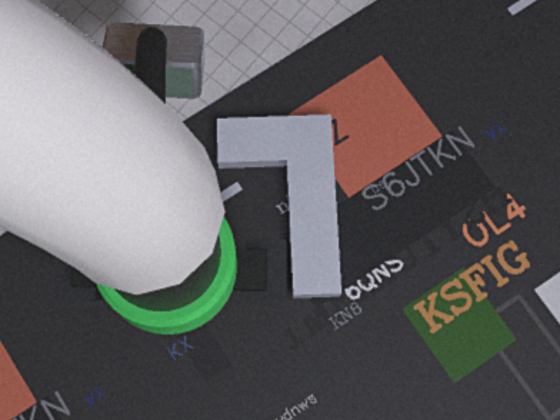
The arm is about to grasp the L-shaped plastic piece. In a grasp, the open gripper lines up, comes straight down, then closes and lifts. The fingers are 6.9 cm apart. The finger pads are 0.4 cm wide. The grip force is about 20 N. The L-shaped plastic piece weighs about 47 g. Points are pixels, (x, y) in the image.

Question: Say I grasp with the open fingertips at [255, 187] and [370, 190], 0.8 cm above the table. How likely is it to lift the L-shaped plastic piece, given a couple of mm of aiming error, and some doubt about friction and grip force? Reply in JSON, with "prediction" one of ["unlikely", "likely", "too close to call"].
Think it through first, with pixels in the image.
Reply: Way in: clear.
The fingers overlap it by 0.5 cm from their tips.
Width at the pads: 2.7 cm
Once gripped, the pads press on it head-on.
Weight: about 47 g
Center of mass: [295, 187], 1.1 cm horizontally from the middle of where it's gripped
The pads can hold that.
Answer: {"prediction": "likely"}
